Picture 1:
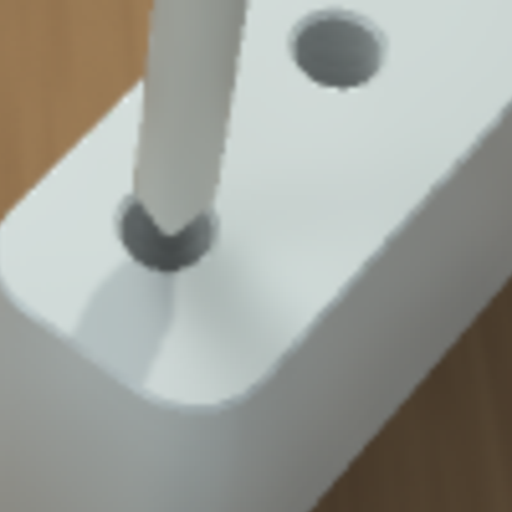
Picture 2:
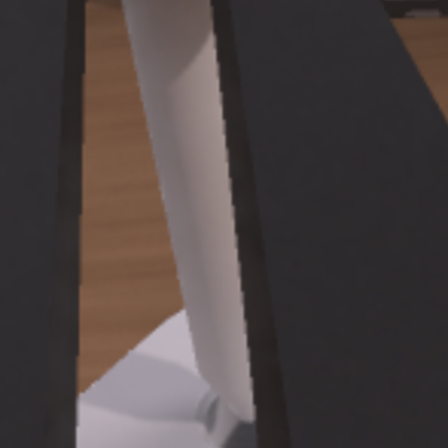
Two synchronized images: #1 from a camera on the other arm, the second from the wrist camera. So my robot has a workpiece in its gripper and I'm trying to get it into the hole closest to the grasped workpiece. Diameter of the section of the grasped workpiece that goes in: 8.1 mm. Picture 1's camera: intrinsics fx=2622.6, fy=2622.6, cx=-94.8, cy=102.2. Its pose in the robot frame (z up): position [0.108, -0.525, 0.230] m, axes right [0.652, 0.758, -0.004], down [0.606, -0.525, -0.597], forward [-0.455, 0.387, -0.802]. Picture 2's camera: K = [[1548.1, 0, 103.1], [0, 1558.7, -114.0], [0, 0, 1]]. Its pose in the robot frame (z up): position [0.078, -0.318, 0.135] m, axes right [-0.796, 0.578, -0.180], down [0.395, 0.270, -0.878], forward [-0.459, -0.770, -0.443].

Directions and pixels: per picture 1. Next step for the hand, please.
It's lined up and straight, so push it straight in.
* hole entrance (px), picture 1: [166, 227]
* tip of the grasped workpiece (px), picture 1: [169, 226]
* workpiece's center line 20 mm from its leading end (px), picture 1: [186, 102]
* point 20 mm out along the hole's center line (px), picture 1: [183, 104]
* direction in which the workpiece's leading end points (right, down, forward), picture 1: [0.00, 0.60, 0.80]
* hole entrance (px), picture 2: [248, 413]
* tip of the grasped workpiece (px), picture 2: [248, 414]
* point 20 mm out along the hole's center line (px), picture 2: [218, 255]
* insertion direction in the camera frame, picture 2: [0.18, 0.88, 0.44]
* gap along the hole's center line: 0.2 mm
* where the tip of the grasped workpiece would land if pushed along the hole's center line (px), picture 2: [248, 415]
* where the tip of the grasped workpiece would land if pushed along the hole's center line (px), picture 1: [169, 227]
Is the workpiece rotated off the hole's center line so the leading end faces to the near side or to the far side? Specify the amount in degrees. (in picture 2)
0 deg
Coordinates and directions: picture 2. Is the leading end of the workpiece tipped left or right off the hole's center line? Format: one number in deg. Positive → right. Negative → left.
0
